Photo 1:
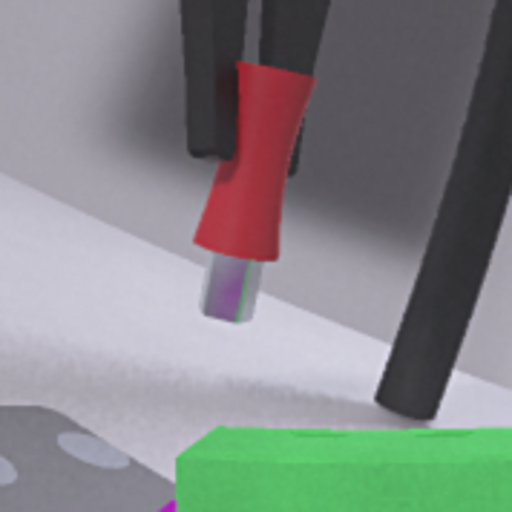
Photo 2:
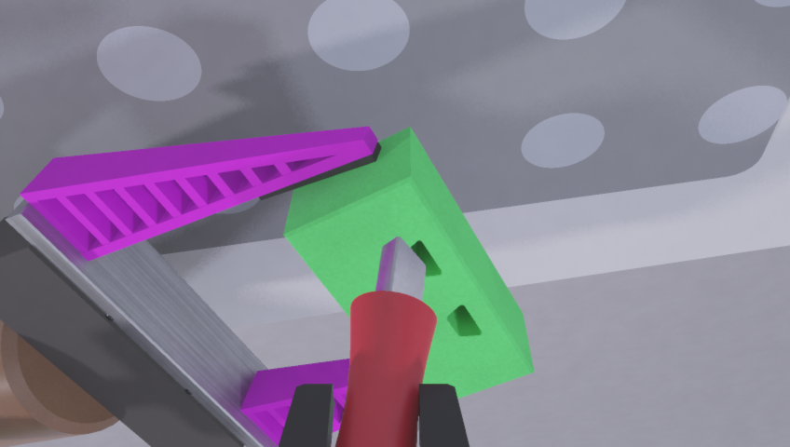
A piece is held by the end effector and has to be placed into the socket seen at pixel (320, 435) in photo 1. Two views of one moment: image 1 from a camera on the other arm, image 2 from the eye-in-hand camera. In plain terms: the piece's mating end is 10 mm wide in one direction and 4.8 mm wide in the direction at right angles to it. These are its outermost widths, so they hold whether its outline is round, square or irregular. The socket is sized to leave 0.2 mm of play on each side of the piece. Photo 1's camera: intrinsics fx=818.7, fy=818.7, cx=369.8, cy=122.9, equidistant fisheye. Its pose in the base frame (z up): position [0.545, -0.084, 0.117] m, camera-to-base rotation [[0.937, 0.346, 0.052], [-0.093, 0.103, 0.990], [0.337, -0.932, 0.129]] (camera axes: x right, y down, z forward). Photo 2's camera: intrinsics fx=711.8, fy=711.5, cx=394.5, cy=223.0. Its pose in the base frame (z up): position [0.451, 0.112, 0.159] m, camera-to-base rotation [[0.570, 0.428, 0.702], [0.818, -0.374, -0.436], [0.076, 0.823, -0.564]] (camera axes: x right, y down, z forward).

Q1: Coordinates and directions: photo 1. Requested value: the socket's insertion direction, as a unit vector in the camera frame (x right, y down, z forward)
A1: [0.00, 0.97, -0.23]

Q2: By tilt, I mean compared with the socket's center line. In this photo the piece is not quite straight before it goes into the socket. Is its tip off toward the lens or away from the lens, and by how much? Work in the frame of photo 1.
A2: Away from the lens, 15°

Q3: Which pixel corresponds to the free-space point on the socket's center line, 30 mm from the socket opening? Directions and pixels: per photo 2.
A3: (424, 369)

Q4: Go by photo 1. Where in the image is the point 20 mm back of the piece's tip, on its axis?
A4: (244, 205)

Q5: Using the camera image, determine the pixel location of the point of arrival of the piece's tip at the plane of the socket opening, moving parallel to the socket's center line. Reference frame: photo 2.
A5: (402, 191)

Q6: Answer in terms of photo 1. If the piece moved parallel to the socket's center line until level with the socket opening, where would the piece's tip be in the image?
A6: (222, 428)

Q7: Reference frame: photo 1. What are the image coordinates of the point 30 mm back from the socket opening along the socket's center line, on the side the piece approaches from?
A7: (321, 256)

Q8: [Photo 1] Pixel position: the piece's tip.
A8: (222, 316)

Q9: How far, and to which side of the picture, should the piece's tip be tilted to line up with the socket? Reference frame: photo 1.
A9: 10° to the right

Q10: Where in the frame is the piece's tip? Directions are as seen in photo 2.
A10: (401, 253)

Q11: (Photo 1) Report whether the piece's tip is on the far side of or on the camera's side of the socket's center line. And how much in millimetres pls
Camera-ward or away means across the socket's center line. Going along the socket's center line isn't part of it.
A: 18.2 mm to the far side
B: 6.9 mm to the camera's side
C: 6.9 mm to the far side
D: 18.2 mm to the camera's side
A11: C

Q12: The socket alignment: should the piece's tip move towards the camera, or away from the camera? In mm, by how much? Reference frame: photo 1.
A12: 6.9 mm towards

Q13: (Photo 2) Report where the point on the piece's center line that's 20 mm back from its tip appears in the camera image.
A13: (388, 358)

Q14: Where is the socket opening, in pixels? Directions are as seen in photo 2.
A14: (421, 261)
